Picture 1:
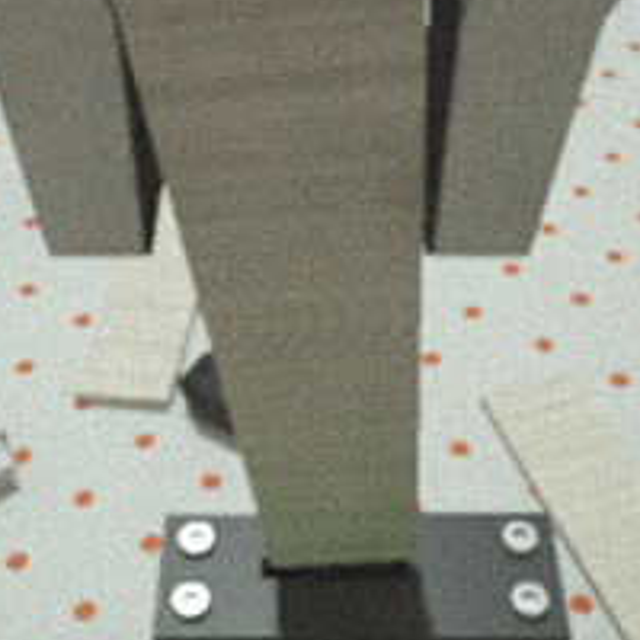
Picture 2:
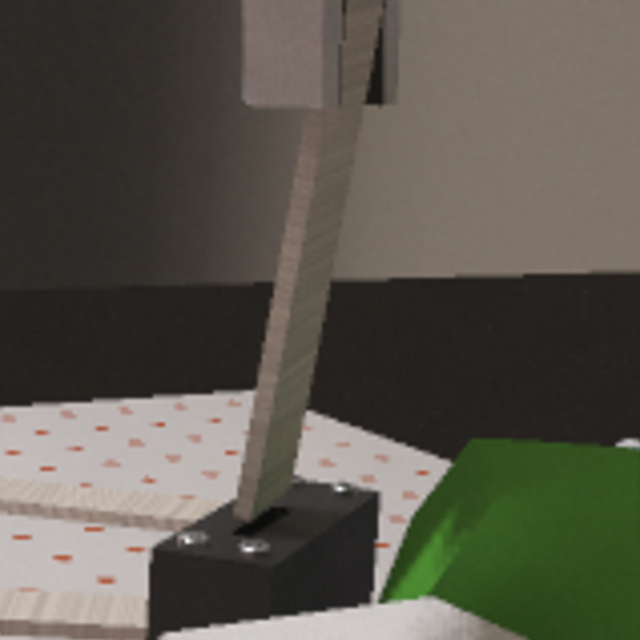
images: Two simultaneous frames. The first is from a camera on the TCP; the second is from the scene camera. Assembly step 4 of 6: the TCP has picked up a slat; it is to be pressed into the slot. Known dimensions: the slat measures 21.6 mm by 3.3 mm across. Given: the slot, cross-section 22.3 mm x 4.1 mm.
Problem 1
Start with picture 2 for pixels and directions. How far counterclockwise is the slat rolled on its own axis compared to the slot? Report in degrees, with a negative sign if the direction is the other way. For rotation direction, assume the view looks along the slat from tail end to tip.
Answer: 1
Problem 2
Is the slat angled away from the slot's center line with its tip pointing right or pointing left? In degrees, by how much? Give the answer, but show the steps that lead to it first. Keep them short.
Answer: Tip at x=262, y=502
50 mm back along its center line: x=313, y=229
If it were straight, that would be at x=280, y=219
The difference has a component of 33.3 px right
At about 5.92 px/mm, that's 33.3 / 5.92 = 5.6 mm
Its tail end leans asin(5.6 / 50) = 6° that way, so its tip points left
Answer: left, 6 degrees
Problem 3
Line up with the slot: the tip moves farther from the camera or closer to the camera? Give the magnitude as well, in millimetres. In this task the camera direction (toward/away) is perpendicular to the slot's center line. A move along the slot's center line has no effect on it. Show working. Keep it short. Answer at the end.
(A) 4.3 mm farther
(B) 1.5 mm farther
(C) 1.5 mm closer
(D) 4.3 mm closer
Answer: Picture 2: tip at x=262, y=502, slot at x=262, y=521
Picture 1: tip at x=344, y=553, slot at x=335, y=567
Let g be the gap along the axis, d the offset away from picture 2's camera, and s the offset to the right in picture 2
s ≈ -0.2 mm
In picture 2 it looks 3.2 mm out along the axis: 0.97 g + 0.25 d = 3.2
In picture 1 it looks 1.3 mm across the axis (right is positive): 0.94 d + 0.34 s = 1.3
Solving: g = 2.9 mm, d = 1.5 mm
Answer: C
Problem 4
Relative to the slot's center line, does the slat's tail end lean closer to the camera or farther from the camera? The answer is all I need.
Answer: closer
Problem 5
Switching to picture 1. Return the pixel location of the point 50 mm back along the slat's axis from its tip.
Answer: x=319, y=360
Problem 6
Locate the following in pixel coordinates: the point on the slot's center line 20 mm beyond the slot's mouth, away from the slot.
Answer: x=335, y=489
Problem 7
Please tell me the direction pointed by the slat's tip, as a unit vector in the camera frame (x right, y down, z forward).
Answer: [0.10, 0.54, 0.83]
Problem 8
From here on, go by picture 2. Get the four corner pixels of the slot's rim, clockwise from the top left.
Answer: x=229, y=533, x=273, y=506, x=294, y=509, x=251, y=537
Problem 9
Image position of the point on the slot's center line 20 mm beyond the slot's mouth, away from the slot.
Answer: x=269, y=410
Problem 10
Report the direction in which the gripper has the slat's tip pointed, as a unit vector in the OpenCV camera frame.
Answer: [-0.21, 0.92, 0.32]
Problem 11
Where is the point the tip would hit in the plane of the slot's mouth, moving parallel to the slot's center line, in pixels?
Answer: x=261, y=519
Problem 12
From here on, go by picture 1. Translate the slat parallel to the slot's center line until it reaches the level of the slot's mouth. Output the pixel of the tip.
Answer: x=343, y=564
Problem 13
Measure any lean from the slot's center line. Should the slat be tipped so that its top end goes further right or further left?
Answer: right
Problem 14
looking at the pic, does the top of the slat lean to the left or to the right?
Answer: left
